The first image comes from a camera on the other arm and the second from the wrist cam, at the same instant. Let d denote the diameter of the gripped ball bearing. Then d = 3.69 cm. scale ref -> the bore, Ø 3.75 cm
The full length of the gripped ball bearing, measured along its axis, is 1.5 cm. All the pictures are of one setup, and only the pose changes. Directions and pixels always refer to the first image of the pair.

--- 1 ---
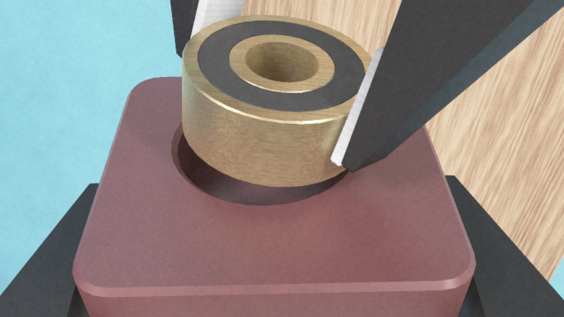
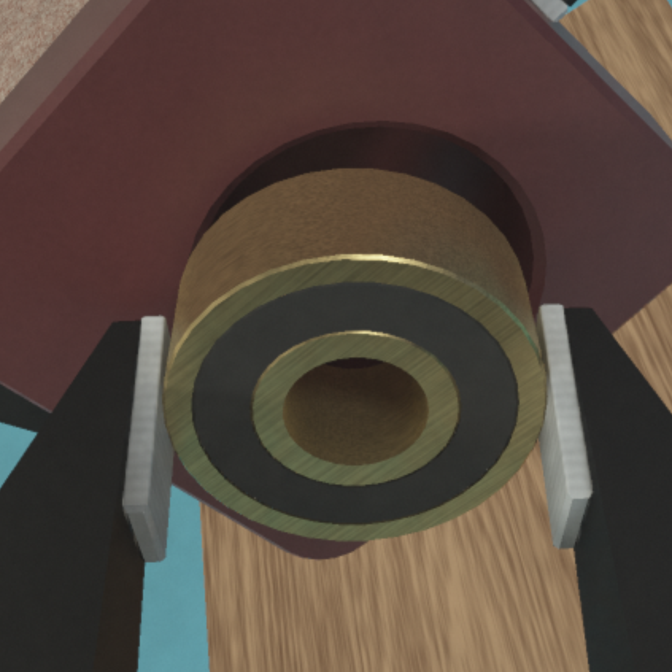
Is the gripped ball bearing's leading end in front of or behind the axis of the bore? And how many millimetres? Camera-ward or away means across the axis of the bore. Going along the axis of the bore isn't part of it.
2 mm in front

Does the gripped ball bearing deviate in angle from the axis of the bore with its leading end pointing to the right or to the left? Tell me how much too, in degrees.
7 degrees left

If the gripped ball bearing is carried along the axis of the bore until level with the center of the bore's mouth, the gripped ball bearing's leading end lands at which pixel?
(273, 143)

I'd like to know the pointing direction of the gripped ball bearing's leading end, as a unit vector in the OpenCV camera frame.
[-0.10, 0.72, 0.69]

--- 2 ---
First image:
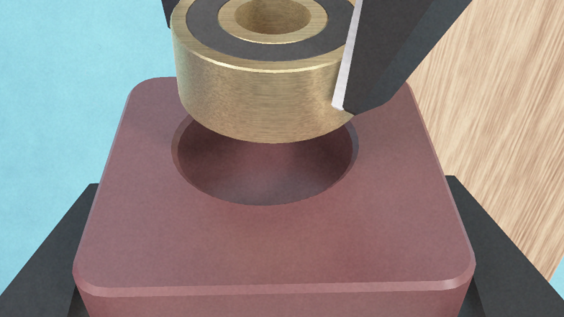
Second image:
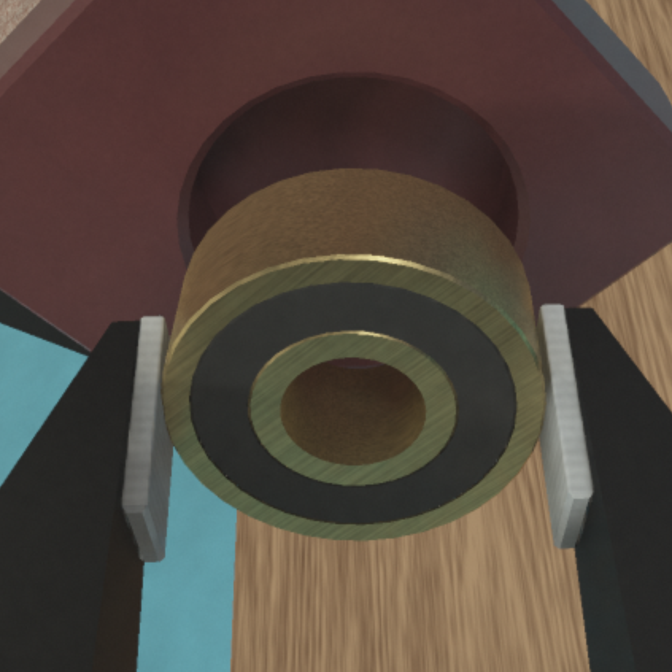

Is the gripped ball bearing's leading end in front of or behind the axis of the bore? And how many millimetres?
2 mm behind

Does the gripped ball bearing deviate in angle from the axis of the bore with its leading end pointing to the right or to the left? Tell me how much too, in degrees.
2 degrees left

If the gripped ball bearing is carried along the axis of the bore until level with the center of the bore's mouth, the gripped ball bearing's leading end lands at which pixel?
(272, 134)

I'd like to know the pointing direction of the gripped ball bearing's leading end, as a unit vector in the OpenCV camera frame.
[-0.01, 0.72, 0.69]

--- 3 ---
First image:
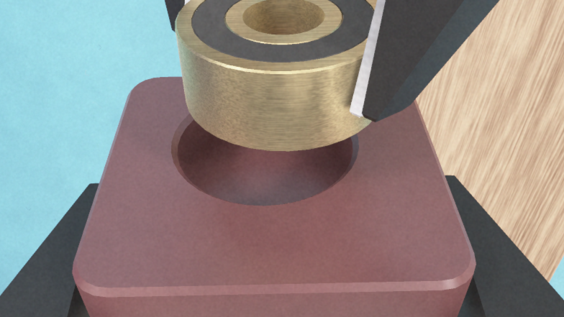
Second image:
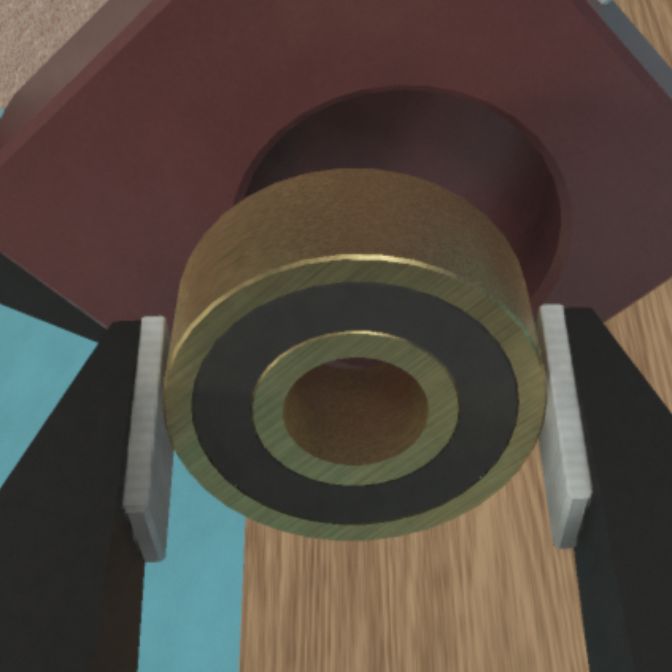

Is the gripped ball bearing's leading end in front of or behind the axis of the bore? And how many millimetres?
4 mm in front

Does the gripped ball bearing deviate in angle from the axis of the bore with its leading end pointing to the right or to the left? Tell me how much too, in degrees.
0 degrees

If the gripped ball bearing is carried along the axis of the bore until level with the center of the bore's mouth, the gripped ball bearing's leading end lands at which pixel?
(283, 152)

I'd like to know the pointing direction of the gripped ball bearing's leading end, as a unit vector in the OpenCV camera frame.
[0.03, 0.74, 0.67]

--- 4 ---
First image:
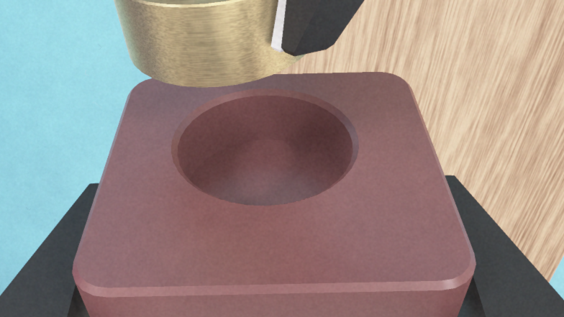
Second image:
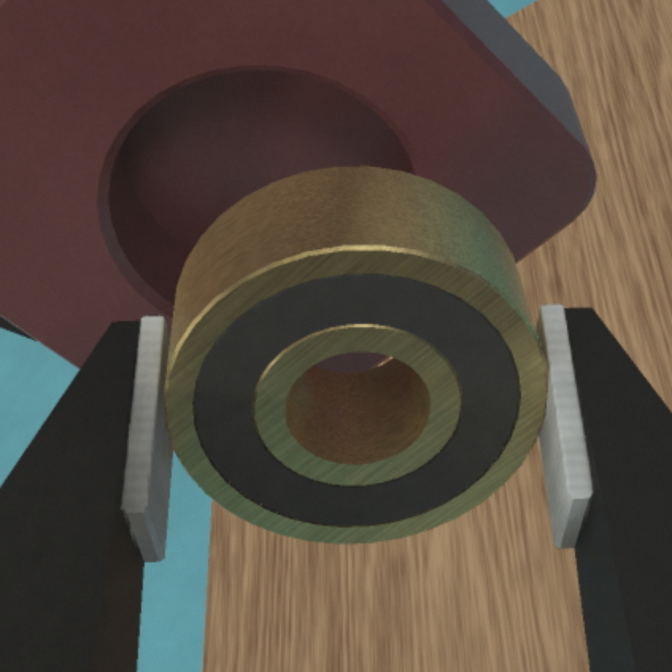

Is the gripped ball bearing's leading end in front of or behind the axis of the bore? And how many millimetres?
7 mm behind

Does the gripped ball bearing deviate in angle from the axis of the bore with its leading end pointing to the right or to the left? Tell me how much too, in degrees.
3 degrees right

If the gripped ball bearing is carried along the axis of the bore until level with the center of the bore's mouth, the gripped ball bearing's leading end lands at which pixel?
(230, 122)

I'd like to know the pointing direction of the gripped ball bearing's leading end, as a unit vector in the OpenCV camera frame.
[0.08, 0.73, 0.68]

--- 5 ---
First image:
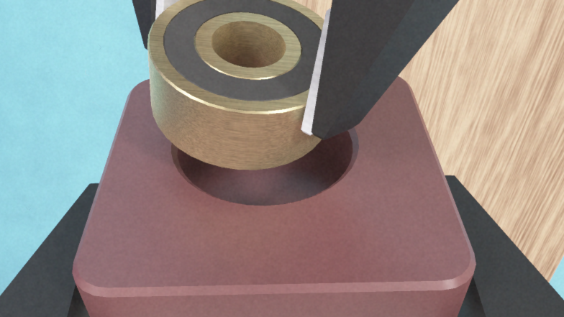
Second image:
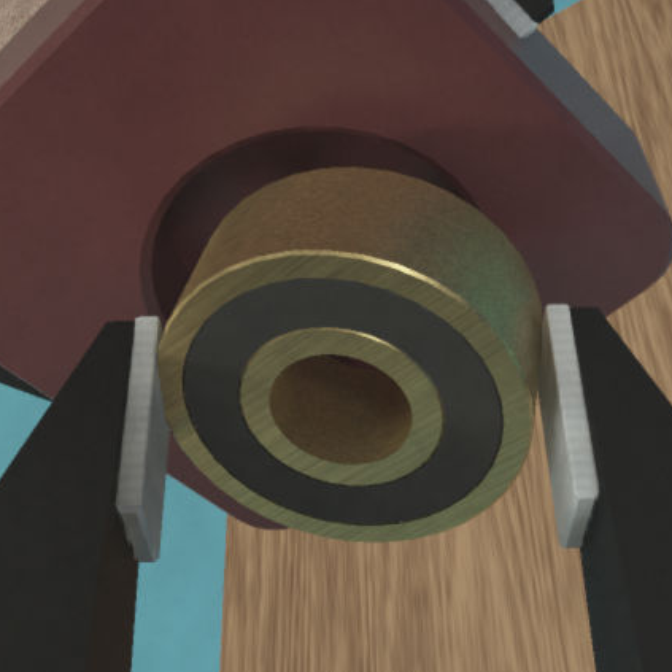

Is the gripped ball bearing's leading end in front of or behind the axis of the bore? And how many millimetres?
3 mm behind

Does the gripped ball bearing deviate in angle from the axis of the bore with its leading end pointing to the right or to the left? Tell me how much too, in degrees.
8 degrees left

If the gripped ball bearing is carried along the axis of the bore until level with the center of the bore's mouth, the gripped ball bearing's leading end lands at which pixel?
(244, 132)

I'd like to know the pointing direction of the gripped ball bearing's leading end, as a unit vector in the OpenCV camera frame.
[-0.12, 0.63, 0.77]

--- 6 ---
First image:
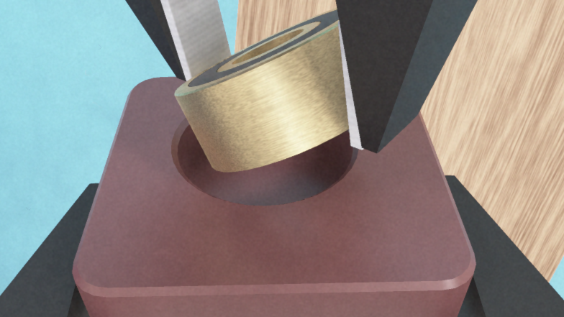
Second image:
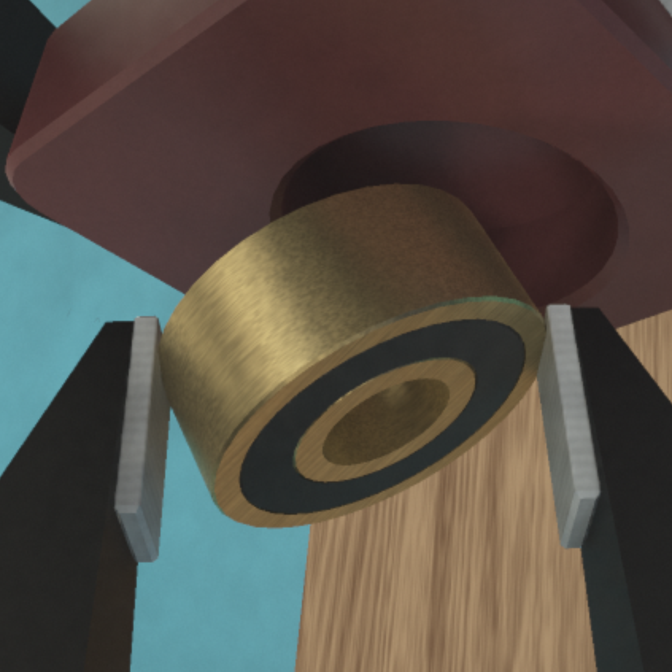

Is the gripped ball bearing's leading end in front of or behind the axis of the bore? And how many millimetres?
10 mm in front

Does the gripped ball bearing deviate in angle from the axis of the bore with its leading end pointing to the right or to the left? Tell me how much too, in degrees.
24 degrees right

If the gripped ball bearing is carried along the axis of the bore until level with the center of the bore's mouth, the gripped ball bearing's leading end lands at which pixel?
(299, 170)

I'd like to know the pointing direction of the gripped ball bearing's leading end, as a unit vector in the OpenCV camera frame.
[0.42, 0.85, 0.31]
